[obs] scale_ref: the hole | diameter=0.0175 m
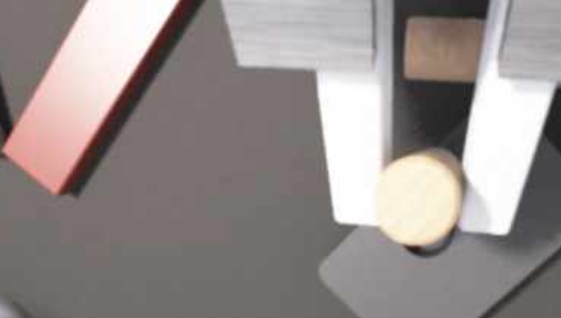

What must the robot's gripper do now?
Tilt the held component's rear end 3.5° right, pivoting on its tip. Shift the held component 1.5 mm left and 16.6 mm down in the image. Then guide it straight in.

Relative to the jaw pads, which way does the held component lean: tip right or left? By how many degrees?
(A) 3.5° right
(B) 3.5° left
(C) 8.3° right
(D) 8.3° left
A
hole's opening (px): (426, 230)
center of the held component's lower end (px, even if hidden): (433, 177)
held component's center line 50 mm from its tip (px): (420, 195)
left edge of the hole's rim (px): (398, 229)
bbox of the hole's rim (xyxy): [398, 202, 454, 257]
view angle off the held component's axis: 5.1°

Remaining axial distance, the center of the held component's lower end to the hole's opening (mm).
Can't tell exactly from nearly end-on: probably 0 to 13 mm. A look from the side would settle it.
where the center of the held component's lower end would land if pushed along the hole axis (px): (433, 175)
